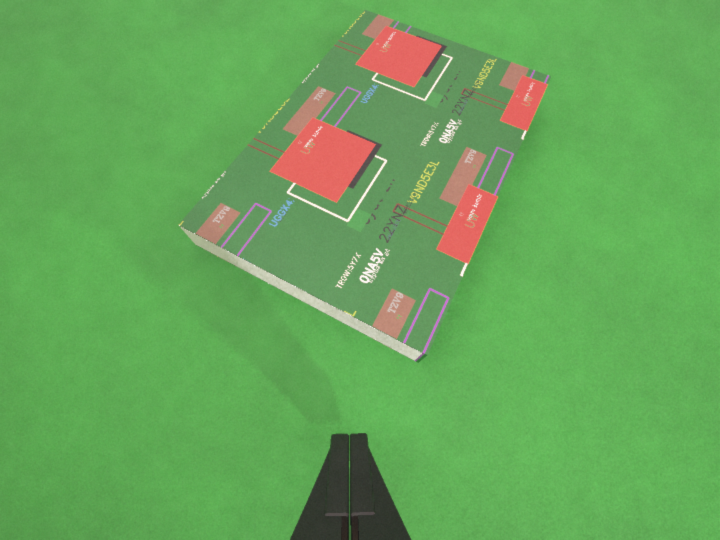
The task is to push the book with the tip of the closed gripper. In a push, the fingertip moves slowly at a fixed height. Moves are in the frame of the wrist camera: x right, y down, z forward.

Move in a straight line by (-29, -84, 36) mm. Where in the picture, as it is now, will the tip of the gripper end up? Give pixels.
(292, 234)

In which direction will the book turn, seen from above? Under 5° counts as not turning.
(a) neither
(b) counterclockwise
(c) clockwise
c

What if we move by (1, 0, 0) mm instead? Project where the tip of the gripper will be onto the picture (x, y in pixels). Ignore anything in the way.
(353, 447)

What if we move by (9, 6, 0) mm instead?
(373, 462)
